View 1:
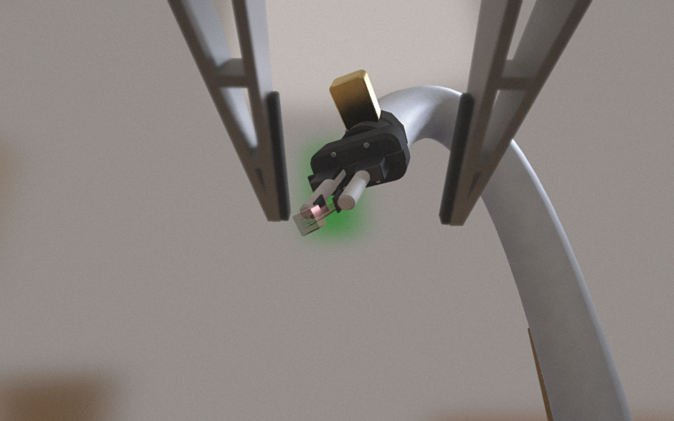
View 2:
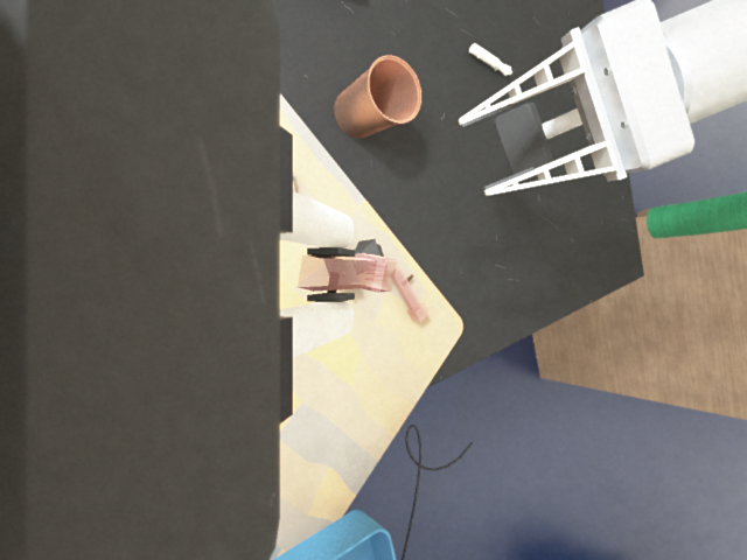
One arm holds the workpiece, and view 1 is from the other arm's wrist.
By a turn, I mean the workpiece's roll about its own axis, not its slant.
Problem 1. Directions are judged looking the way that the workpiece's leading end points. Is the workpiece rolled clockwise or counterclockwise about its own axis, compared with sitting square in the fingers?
clockwise
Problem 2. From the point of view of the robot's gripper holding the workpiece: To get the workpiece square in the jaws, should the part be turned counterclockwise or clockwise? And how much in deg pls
counterclockwise, 11.6°
